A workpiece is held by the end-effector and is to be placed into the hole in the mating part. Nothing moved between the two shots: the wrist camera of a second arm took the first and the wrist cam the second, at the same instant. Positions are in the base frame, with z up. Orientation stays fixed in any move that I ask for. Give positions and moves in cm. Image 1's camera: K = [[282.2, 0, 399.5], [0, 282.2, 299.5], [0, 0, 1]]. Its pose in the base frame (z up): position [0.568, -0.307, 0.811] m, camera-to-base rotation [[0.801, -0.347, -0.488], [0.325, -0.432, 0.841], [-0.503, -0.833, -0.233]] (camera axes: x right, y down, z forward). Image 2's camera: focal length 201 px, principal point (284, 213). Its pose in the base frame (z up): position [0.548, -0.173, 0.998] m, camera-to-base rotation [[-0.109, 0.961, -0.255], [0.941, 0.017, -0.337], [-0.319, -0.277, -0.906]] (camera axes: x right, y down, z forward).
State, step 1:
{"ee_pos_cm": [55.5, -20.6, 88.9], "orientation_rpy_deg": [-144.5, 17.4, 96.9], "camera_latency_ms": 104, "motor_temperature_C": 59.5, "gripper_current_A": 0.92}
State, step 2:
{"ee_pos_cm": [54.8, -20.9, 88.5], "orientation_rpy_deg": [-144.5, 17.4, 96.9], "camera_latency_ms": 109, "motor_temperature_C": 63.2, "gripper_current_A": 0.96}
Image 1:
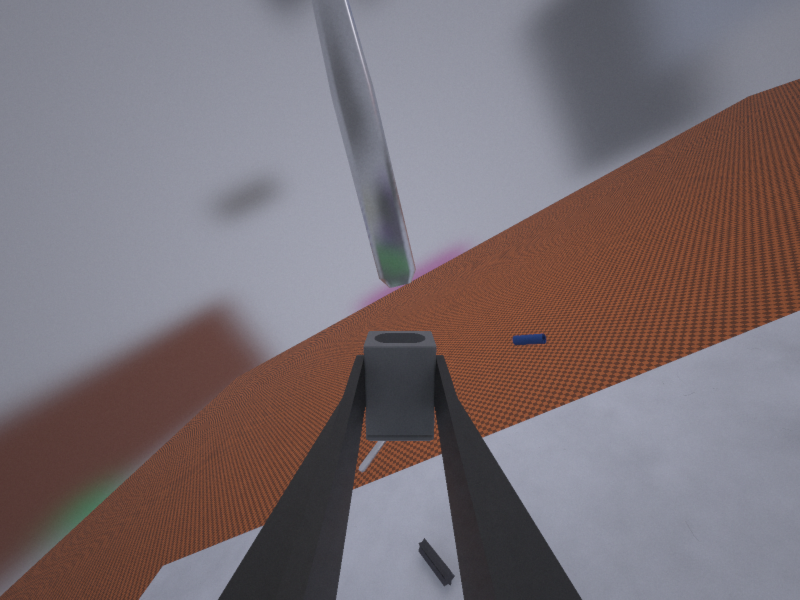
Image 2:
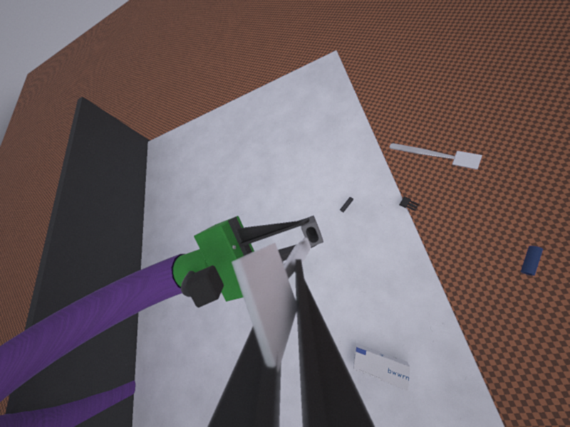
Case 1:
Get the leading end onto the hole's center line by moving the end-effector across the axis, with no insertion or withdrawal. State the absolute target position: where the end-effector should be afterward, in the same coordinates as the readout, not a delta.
[54.5, -20.3, 88.5]
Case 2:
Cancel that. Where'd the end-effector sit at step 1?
[55.5, -20.6, 88.9]
